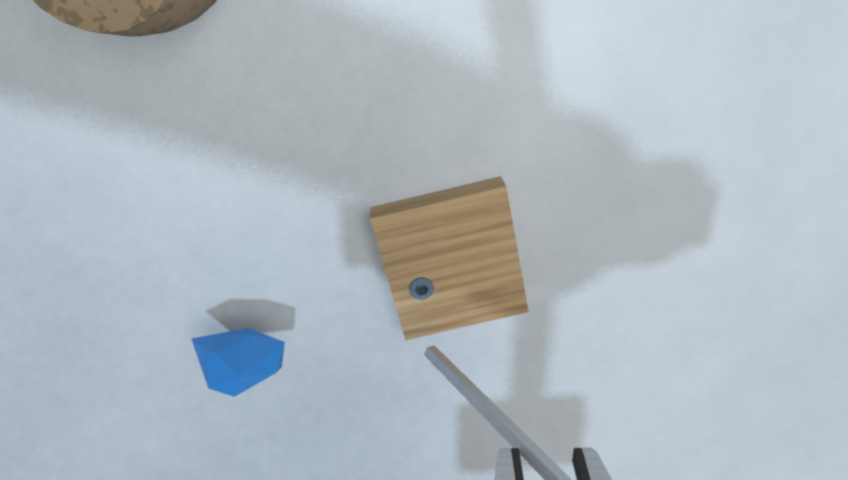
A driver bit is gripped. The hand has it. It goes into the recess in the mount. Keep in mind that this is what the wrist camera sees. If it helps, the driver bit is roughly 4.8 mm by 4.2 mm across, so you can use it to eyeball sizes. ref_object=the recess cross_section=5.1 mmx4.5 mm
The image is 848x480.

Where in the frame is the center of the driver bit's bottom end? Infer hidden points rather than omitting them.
(430, 351)
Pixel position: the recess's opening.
(421, 289)
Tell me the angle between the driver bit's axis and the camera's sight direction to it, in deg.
39
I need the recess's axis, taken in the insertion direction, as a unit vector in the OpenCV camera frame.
[-0.08, -0.44, 0.90]
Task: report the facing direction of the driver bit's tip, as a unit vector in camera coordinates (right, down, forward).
[-0.44, -0.31, 0.84]
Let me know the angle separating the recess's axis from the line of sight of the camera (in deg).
31
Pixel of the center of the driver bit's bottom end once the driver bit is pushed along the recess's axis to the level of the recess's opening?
(421, 288)
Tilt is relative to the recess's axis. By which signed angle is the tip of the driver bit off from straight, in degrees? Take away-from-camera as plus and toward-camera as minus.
+3°
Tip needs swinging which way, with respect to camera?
Toward the camera.
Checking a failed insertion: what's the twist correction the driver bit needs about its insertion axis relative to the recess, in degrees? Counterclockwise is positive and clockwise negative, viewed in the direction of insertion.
11°
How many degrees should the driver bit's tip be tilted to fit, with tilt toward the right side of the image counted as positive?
22°
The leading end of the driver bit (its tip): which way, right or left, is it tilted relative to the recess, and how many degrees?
Left, 22°
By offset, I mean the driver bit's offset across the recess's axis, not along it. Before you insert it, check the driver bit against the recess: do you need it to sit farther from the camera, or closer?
Farther
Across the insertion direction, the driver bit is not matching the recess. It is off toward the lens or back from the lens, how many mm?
Toward the lens, 0.6 mm.
